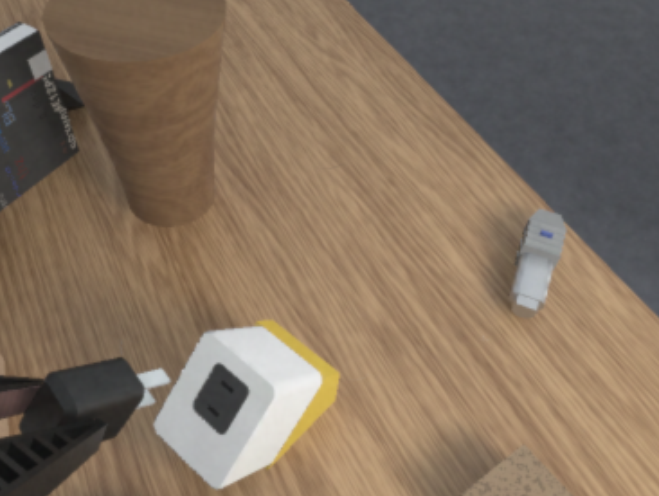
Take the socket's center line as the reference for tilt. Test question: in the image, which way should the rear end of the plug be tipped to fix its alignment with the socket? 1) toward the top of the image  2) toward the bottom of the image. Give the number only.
1

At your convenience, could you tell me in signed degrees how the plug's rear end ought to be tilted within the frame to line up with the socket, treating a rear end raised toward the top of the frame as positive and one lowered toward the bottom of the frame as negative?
+3°

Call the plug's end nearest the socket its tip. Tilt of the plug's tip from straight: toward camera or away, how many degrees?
Toward, 8°

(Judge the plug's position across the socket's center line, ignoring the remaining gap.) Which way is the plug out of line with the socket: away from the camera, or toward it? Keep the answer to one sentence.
It is out of line away from the camera.

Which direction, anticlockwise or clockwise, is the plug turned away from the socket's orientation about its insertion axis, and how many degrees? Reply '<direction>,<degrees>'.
clockwise,11

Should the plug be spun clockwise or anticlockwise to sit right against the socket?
anticlockwise

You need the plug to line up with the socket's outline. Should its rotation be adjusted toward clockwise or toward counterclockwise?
It should be adjusted toward counterclockwise.

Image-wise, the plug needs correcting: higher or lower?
Lower

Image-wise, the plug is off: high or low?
High

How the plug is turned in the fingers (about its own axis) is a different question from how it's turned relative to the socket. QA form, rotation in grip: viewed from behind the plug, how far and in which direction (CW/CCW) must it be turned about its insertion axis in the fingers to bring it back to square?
21° CCW
